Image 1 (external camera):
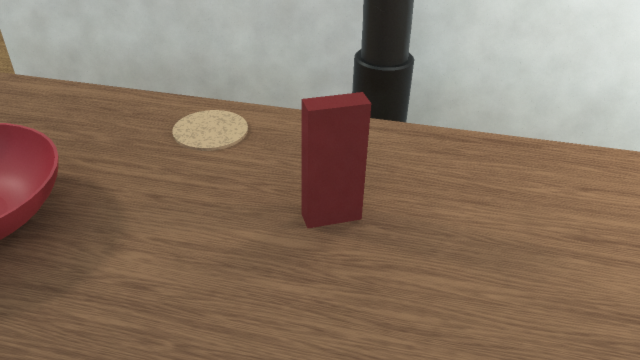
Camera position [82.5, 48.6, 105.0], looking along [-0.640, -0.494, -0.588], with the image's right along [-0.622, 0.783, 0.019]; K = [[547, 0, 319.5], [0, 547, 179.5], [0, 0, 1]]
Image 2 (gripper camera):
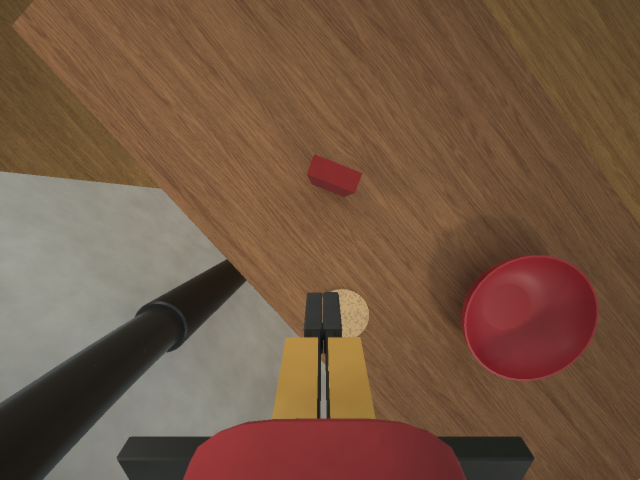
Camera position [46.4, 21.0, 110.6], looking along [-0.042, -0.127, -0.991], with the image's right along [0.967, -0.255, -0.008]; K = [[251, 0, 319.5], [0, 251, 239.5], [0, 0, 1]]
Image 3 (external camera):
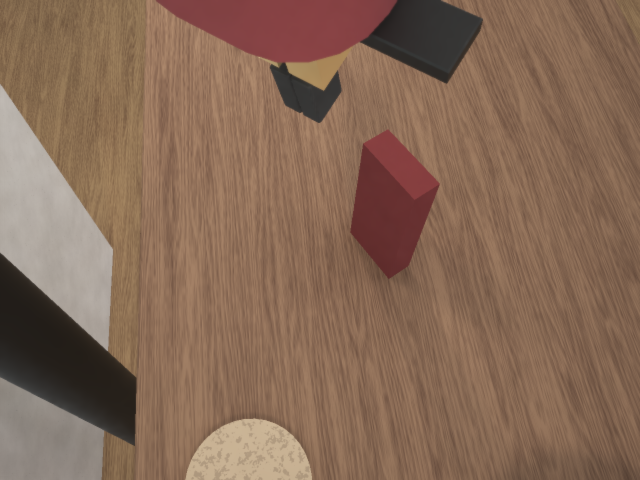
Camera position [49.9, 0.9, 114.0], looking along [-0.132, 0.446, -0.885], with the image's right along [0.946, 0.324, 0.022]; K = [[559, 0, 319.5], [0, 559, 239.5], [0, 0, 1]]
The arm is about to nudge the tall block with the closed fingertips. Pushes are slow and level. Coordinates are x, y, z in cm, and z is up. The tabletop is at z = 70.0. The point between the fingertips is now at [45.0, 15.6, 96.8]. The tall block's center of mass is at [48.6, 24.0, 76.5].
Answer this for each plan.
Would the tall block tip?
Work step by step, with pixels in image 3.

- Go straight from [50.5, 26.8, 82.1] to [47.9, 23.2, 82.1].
Center of mass: [388, 211]
Path: [435, 146] to [386, 176]
The push is 12.1 cm up, and the edge of the base is 1.1 cm past the center of mass.
Tipping takes table friction over about 0.1, and most tables have more.
Answer: Yes.
